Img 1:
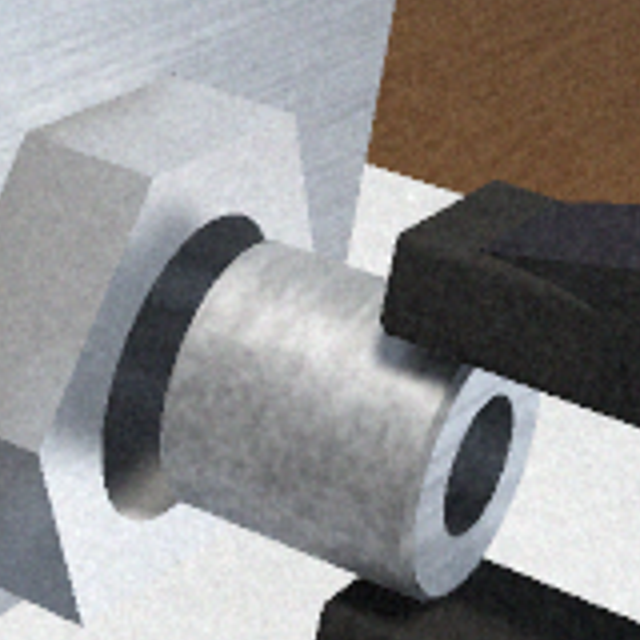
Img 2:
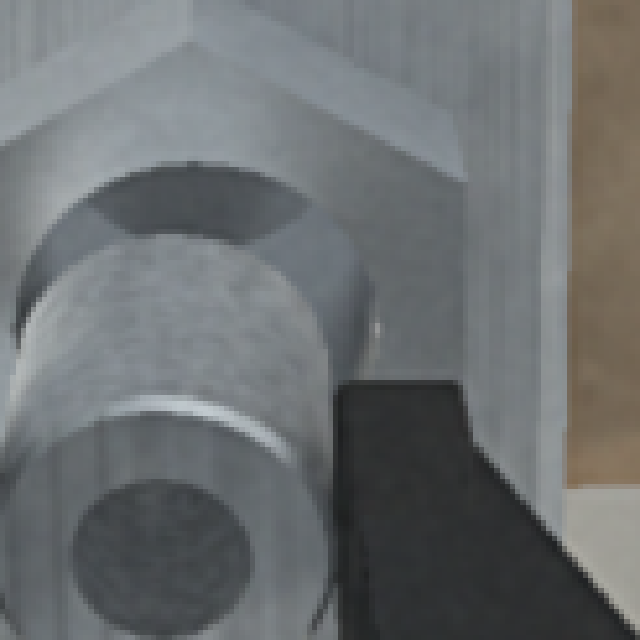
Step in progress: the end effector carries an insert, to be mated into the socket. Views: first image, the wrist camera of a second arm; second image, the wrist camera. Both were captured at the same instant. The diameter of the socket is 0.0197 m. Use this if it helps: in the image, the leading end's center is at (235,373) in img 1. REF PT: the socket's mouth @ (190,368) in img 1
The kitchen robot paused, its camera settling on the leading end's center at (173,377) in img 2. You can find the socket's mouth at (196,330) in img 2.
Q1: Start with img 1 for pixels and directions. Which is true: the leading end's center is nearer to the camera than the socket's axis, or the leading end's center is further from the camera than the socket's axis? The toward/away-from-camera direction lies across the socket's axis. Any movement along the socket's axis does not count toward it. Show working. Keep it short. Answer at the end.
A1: Img 1: leading end at (235,373), socket at (190,368)
Img 2: leading end at (173,377), socket at (196,330)
Let g be the gap along the axis, d the offset away from img 1's camera, and s the offset downward in img 1
s ≈ -0.7 mm
In img 1 it looks 2.6 mm out along the axis: 0.91 g + 0.4 d = 2.6
In img 2 it looks 2.4 mm out along the axis: 0.49 g - 0.79 d + 0.36 s = 2.4
Solving: g = 3.4 mm, d = -1.2 mm
Final answer: nearer
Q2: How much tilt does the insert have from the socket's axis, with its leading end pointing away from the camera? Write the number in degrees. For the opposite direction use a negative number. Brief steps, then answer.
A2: Leading end at (235,373)
10 mm back along its center line: (387,430)
If it were straight, that would be at (387,432)
The difference has a component of 1.1 px nearer to the camera
At about 6.02 px/mm, that's 1.1 / 6.02 = 0.2 mm
Its rear end leans asin(0.2 / 10) = 1° that way, so its leading end points further from the camera
Final answer: +1
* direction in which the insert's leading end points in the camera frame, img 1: [-0.78, -0.27, 0.57]
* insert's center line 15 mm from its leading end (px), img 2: (161,551)
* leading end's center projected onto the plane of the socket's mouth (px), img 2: (174,344)
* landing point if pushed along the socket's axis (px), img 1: (186,354)
